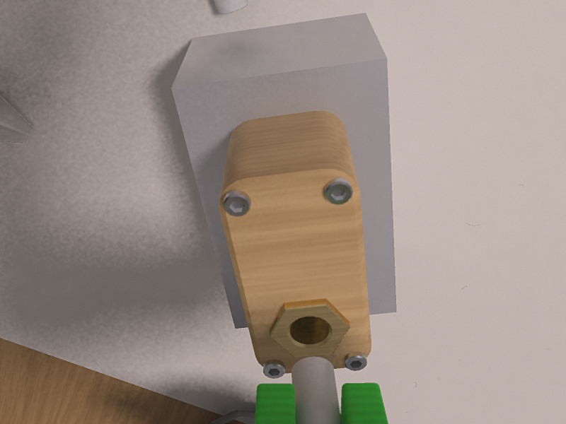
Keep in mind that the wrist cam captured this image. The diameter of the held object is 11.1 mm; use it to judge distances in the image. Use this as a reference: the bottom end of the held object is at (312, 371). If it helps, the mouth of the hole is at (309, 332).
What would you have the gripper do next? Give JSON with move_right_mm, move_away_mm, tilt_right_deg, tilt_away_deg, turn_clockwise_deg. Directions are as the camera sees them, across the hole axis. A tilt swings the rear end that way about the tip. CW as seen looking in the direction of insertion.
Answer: {"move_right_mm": -0.2, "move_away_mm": 5.1, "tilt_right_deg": -2, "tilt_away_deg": 0, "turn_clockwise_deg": 0}
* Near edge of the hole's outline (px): (308, 318)
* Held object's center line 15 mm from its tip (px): (317, 421)
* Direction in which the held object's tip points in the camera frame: [-0.04, -0.56, 0.83]
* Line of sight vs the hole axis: 46°
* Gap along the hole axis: 18.5 mm
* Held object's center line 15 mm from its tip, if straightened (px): (315, 421)
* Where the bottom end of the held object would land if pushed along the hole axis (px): (309, 320)
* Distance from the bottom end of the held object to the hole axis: 5.1 mm
